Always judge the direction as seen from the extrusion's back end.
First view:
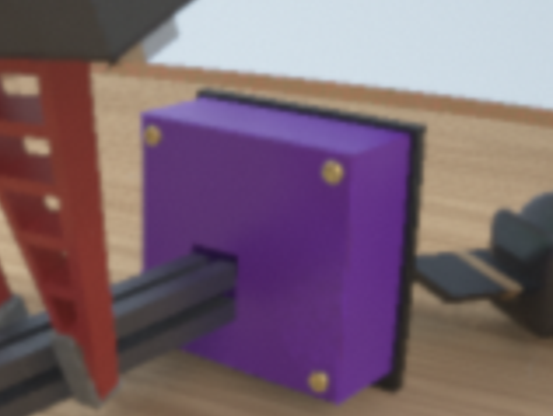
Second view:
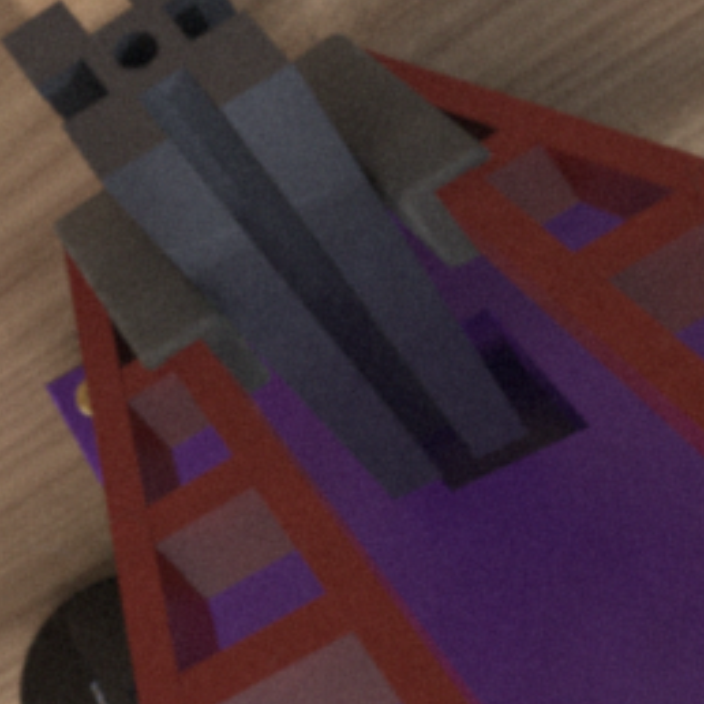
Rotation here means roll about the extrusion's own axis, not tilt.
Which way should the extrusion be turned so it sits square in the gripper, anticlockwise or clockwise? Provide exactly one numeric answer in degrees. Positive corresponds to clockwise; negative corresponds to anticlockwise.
-3
